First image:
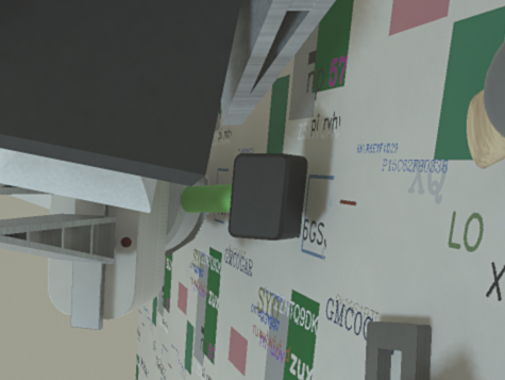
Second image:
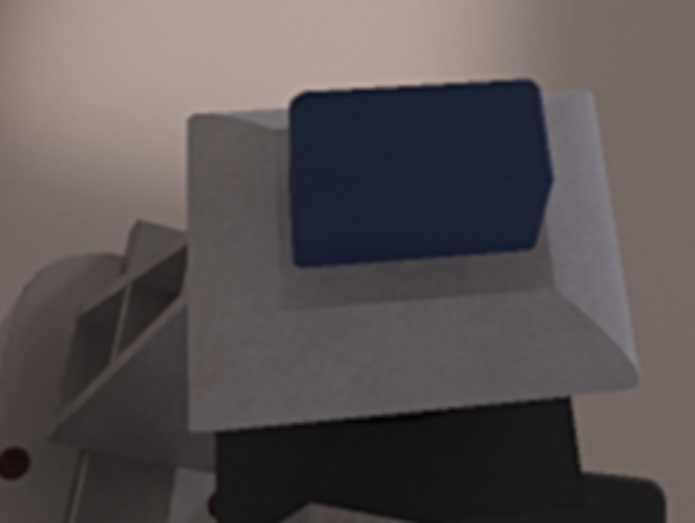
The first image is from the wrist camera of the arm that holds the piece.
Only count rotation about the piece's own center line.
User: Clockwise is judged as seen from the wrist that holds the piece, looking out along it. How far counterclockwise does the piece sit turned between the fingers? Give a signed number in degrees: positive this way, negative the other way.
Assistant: -11
